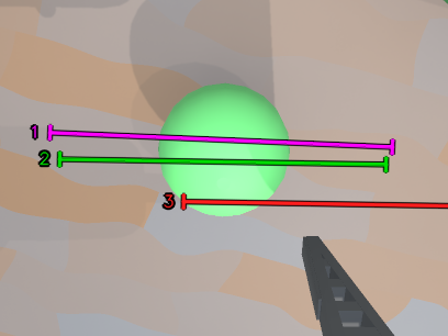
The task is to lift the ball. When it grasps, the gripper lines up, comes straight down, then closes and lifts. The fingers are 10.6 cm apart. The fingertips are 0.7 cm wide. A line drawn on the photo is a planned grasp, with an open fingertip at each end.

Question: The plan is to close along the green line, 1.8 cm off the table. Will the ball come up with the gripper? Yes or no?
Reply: Yes
